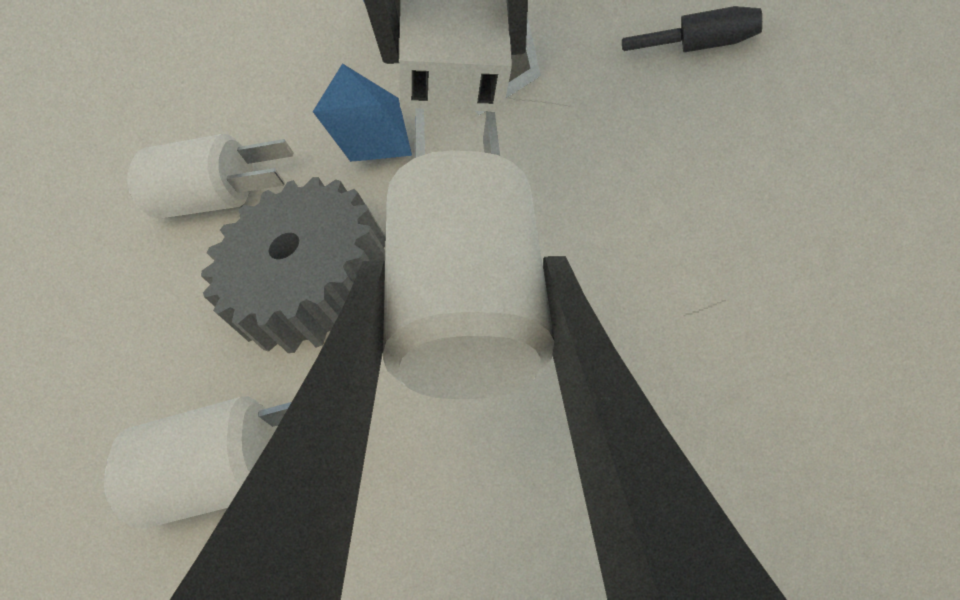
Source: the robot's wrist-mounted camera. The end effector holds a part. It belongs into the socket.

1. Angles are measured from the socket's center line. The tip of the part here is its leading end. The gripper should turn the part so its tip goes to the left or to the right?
So the tip goes to the right.

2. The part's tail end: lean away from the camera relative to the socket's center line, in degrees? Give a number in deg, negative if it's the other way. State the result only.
-11

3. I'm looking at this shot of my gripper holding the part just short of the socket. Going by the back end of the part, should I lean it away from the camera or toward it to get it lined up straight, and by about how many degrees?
Away from the camera, 11°

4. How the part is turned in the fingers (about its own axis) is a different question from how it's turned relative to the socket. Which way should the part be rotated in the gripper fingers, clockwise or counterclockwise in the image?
Counterclockwise

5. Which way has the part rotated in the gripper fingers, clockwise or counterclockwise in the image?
Clockwise

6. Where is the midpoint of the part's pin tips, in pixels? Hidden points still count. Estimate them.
(454, 122)

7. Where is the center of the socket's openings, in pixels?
(453, 87)

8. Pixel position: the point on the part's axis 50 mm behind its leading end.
(469, 359)

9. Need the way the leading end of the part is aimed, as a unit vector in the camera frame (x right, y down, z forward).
[-0.07, -0.81, 0.58]

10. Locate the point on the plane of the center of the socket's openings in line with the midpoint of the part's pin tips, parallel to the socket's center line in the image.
(453, 87)

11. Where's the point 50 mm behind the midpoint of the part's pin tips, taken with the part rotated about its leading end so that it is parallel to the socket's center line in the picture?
(459, 387)
